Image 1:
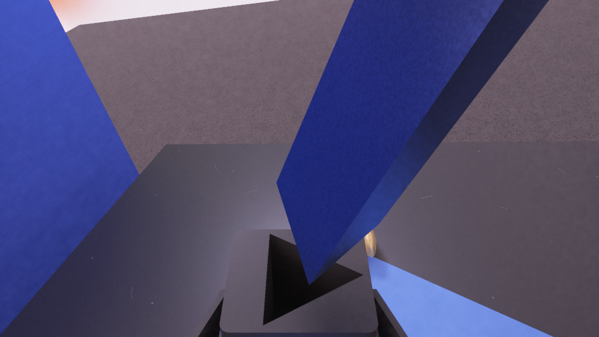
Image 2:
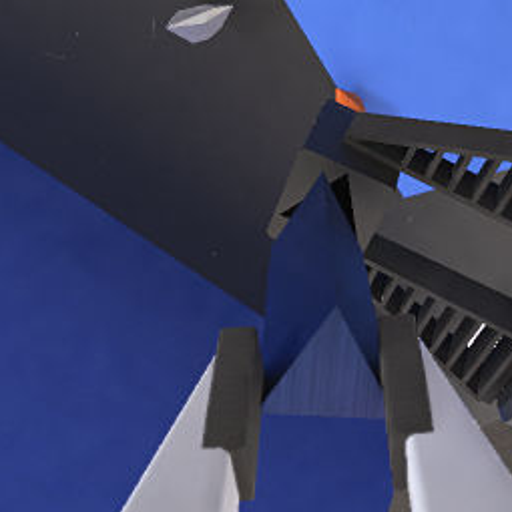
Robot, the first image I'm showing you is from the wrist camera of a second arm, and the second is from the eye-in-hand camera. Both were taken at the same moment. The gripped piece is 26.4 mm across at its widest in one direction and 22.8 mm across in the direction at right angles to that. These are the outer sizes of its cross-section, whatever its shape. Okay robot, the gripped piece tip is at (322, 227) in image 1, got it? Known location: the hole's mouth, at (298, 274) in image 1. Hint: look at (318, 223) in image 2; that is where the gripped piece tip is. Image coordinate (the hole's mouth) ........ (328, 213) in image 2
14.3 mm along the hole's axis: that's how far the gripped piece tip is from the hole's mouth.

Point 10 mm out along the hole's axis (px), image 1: (298, 246)
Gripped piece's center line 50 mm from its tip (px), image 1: (444, 27)
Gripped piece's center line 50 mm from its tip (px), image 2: (323, 296)
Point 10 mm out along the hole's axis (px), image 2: (321, 231)
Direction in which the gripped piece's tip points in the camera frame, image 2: [-0.02, -0.44, 0.90]
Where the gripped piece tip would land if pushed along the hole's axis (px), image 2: (329, 197)
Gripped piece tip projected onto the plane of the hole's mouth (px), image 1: (320, 268)
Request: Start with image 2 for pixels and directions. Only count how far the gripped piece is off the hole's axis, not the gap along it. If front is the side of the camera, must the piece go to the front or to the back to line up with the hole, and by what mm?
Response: To the back, 5.4 mm.
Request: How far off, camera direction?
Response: 5.4 mm too close to the camera.
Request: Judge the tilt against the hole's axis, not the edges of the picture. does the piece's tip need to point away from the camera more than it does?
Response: no
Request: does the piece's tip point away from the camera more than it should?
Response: yes
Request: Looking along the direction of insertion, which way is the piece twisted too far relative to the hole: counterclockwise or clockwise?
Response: counterclockwise
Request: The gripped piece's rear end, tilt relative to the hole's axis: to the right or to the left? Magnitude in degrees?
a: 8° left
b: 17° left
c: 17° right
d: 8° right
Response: d
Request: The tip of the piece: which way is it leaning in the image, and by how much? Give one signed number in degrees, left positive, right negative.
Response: 8°
